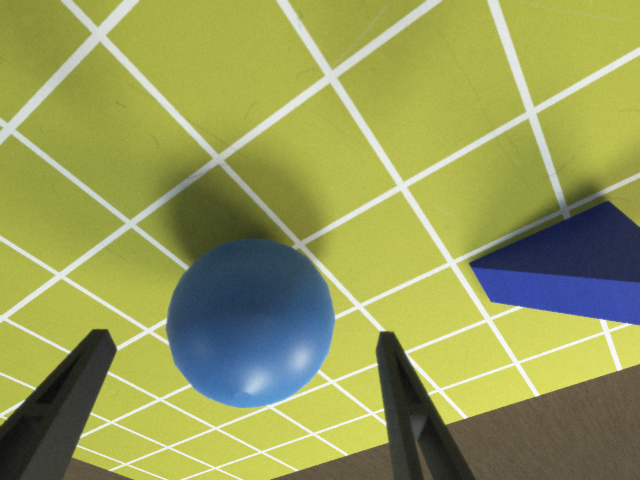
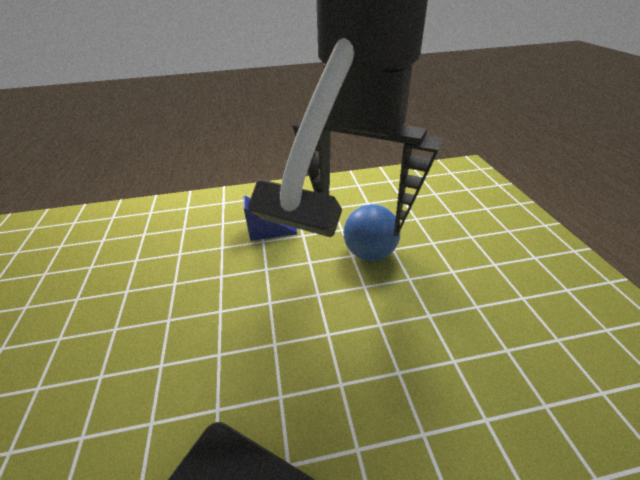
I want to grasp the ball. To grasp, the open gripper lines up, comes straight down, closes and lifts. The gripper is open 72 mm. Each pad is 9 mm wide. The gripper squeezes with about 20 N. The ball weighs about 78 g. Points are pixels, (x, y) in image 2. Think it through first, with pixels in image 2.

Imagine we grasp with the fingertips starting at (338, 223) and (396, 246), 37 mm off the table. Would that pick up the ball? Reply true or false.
Way in: clear.
The fingers overlap it by 24 mm from their tips.
Width at the pads: 58 mm
Once gripped, the pads press on it about 20° from head-on.
Weight: about 78 g
Center of mass: (371, 232), 13 mm horizontally from the middle of where it's gripped
The pads can hold that.
Answer: true
